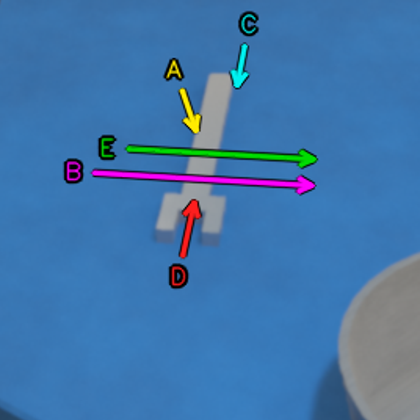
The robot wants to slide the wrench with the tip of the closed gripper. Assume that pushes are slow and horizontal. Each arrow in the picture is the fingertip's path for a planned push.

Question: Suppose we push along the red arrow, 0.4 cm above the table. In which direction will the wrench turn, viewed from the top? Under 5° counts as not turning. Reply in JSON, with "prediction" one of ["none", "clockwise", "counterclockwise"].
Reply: {"prediction": "none"}

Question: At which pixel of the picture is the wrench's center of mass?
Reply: (204, 157)

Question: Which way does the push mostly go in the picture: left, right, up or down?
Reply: up

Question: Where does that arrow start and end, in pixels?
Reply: From (182, 255) to (194, 202)
